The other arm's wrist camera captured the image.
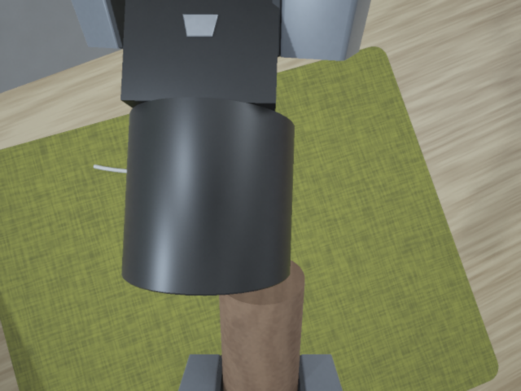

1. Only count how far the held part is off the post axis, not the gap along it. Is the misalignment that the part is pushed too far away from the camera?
No
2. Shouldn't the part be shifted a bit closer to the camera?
No
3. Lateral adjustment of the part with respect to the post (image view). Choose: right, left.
Right
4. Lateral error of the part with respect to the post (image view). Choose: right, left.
Left
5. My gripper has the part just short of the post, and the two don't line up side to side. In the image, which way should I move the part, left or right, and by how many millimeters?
Right, 10.0 mm
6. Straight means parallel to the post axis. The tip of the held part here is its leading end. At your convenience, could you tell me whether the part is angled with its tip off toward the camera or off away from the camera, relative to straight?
Toward
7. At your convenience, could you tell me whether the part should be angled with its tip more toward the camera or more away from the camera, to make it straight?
Away
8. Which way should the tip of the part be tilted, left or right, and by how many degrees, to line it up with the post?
Right, 3 degrees
